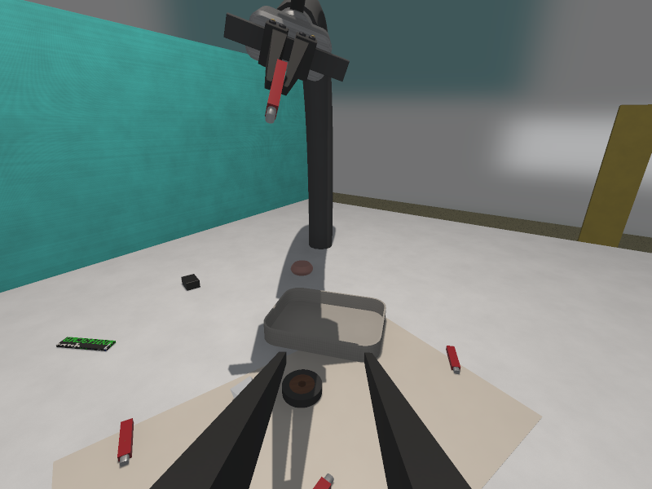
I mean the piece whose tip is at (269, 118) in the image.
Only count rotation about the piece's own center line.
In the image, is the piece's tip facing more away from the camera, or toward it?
Toward
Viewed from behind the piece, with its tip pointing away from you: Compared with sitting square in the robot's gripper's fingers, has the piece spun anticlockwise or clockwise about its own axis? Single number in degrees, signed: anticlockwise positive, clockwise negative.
0
